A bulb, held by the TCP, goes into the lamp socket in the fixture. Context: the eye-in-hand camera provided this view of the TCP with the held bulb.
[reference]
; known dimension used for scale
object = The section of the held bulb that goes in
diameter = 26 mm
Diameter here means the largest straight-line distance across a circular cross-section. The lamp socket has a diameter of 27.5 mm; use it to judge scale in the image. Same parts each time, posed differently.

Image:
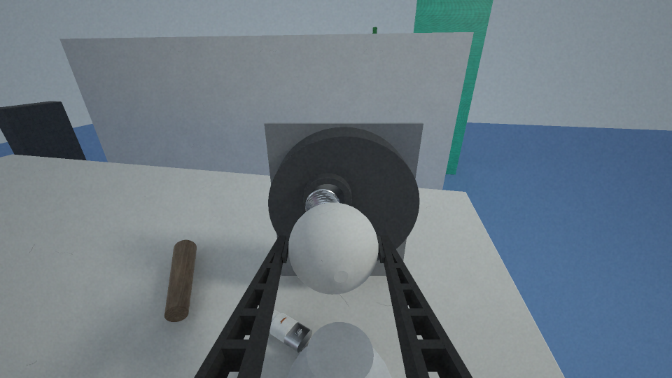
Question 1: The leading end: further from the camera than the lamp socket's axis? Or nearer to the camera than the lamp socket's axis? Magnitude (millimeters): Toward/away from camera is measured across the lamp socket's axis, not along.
0 mm
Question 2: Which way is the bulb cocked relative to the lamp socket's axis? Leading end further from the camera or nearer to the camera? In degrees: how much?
further, 3.9 degrees
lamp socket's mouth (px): x=327, y=200
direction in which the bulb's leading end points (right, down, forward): [-0.15, -0.39, 0.91]

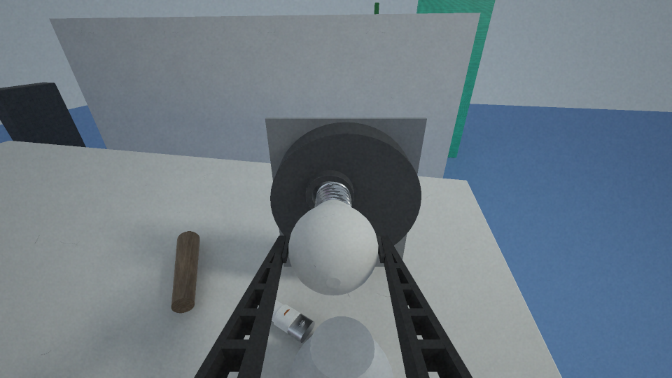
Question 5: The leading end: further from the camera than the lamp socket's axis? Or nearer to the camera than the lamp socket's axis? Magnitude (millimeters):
nearer, 5 mm
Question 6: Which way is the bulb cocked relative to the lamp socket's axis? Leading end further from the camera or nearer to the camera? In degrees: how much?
0.0 degrees
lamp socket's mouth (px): x=329, y=196
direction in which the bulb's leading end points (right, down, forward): [0.00, -0.50, 0.87]

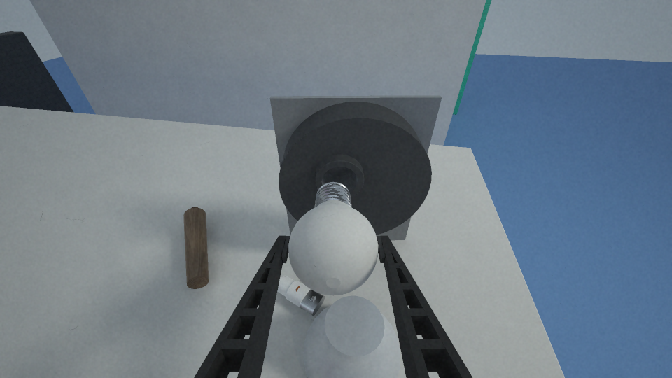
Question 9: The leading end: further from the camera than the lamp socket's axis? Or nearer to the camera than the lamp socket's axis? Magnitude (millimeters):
further, 4 mm
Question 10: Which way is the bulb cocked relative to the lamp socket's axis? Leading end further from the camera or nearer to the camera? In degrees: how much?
further, 9.2 degrees
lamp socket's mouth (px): x=339, y=181
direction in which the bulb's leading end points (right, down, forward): [0.00, -0.50, 0.87]

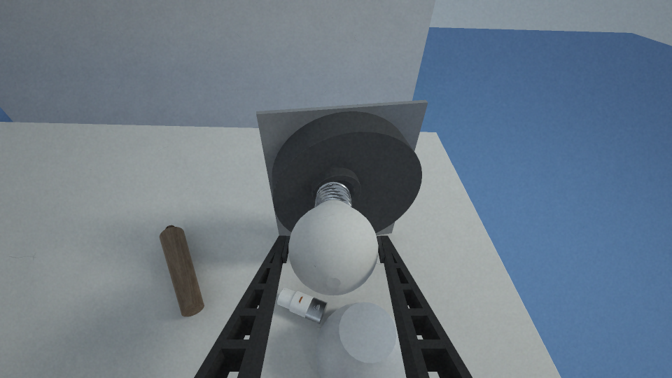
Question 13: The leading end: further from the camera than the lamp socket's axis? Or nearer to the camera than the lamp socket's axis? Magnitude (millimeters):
nearer, 3 mm
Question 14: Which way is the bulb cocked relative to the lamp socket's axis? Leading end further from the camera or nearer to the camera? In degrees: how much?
further, 15.7 degrees
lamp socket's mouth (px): x=337, y=194
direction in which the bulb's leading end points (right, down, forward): [0.00, -0.50, 0.87]

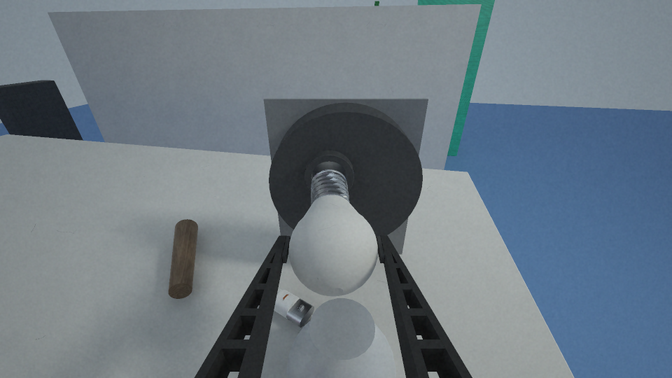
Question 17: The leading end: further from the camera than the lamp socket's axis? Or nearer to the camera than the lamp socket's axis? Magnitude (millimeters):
nearer, 3 mm
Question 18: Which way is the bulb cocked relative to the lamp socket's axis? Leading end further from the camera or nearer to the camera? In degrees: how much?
nearer, 14.1 degrees
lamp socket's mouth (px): x=329, y=178
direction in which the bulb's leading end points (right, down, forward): [-0.06, -0.70, 0.71]

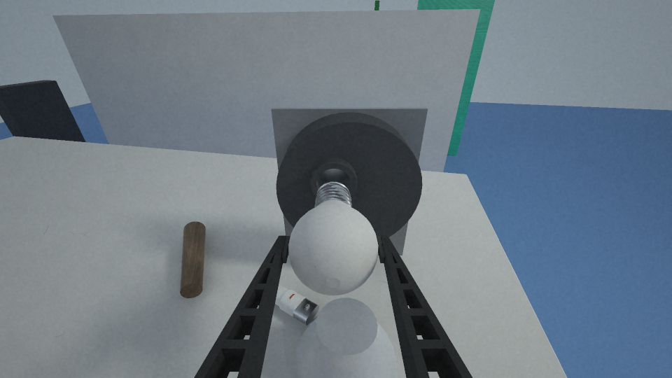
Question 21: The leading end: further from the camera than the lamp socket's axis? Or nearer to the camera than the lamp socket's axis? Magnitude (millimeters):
nearer, 1 mm
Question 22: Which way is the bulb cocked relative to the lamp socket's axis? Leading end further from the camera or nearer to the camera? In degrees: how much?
0.0 degrees
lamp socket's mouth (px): x=333, y=184
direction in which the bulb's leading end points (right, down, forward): [0.00, -0.50, 0.86]

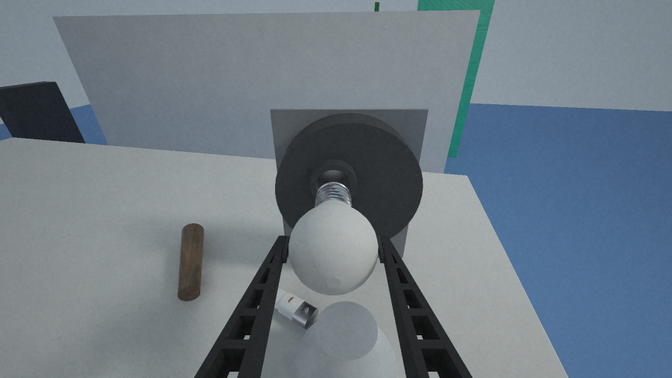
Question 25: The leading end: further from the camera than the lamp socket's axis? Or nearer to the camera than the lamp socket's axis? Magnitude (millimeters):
0 mm
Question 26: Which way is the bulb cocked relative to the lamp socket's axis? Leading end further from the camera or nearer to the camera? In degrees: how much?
0.0 degrees
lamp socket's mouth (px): x=333, y=185
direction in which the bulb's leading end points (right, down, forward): [0.00, -0.50, 0.87]
